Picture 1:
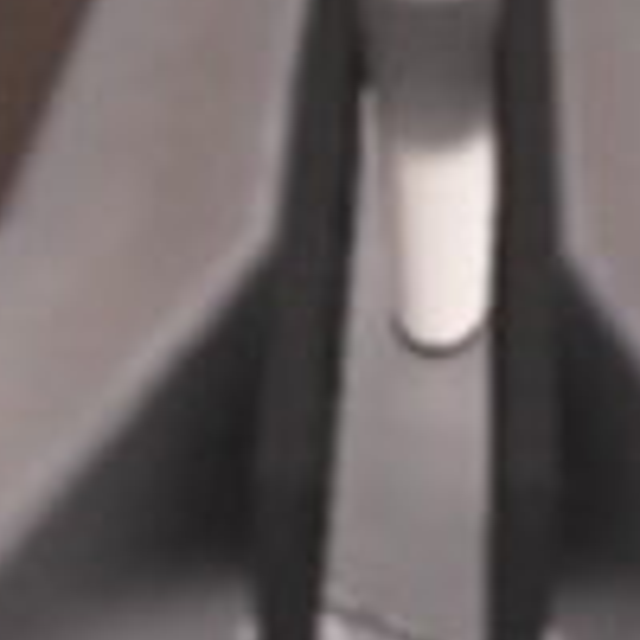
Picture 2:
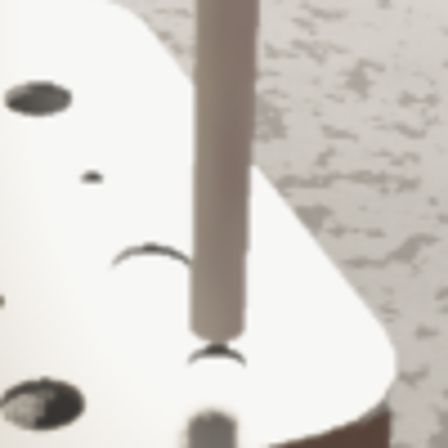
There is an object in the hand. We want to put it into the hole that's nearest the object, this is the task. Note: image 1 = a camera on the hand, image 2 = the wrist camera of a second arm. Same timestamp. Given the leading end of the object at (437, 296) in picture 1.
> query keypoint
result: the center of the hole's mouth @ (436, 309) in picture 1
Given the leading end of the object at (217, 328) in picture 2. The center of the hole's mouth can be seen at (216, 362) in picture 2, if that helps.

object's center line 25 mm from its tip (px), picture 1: (434, 189)
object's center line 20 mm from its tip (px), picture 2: (223, 146)
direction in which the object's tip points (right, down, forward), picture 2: [-0.08, 0.83, 0.55]
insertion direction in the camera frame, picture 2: [-0.07, 0.83, 0.55]
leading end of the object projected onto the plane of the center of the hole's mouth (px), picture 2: (216, 362)
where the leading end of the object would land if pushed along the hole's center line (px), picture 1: (437, 310)
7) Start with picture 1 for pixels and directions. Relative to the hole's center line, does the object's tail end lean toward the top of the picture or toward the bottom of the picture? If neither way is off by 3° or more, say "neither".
neither
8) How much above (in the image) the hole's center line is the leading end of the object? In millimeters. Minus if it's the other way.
0.0
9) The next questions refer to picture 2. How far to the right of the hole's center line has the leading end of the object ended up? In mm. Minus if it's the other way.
0.0
